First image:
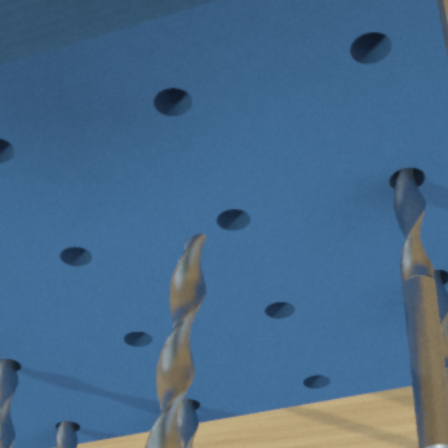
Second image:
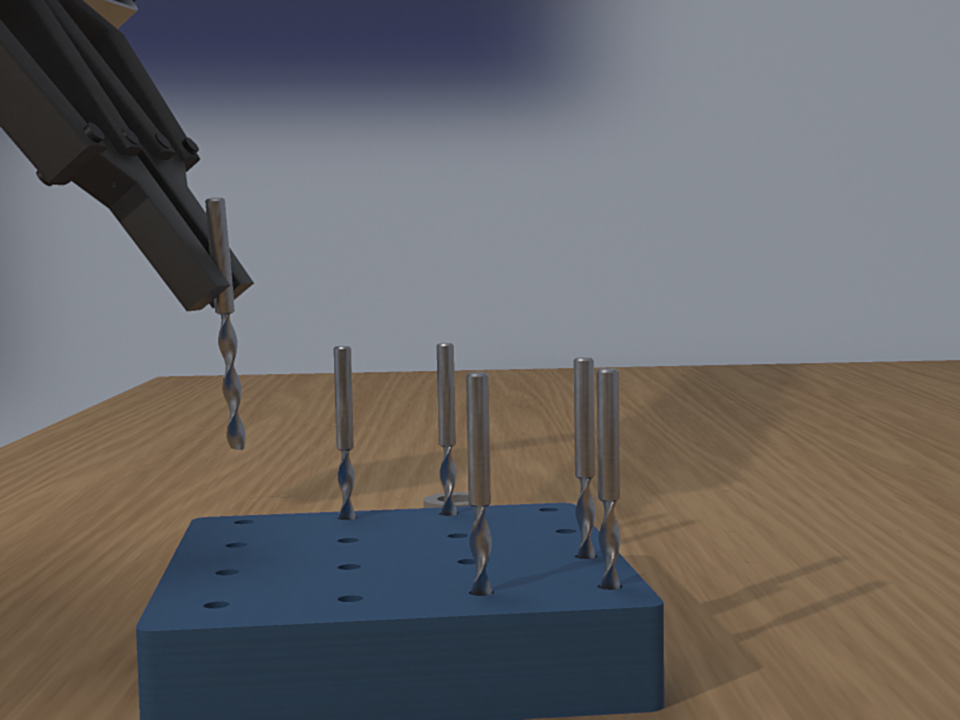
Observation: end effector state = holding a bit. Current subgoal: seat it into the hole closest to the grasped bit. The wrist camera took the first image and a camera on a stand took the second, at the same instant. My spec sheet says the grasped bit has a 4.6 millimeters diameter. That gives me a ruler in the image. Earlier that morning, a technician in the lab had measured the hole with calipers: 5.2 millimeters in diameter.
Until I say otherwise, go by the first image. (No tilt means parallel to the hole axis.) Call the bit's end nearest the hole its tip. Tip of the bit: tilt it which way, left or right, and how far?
8° to the left

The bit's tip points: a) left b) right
b

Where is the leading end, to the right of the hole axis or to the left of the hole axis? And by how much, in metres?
Right, 0.0027 m

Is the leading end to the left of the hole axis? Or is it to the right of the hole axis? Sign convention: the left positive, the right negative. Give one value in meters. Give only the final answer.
-0.0027

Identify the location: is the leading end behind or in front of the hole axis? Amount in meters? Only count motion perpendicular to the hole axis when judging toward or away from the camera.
In front, 0.0001 m

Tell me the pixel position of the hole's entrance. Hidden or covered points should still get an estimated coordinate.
(173, 102)

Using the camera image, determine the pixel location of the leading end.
(195, 243)

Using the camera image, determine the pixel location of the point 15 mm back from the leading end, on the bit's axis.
(179, 345)

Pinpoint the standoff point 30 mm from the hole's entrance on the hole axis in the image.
(173, 290)

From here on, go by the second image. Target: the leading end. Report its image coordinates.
(237, 448)

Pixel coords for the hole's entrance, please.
(236, 545)

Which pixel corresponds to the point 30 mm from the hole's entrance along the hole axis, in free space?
(231, 420)

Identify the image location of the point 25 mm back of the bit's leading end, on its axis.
(228, 346)

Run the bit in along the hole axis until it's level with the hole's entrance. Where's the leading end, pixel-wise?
(240, 542)

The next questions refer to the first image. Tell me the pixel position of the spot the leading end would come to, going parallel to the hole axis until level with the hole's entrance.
(193, 101)

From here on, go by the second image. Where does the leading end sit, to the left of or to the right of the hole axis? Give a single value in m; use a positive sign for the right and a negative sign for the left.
0.0010

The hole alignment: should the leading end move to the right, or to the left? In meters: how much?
Left, 0.0010 m

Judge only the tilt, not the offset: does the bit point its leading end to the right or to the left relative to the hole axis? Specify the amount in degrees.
Right, 3°

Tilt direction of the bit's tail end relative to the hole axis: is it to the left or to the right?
Left
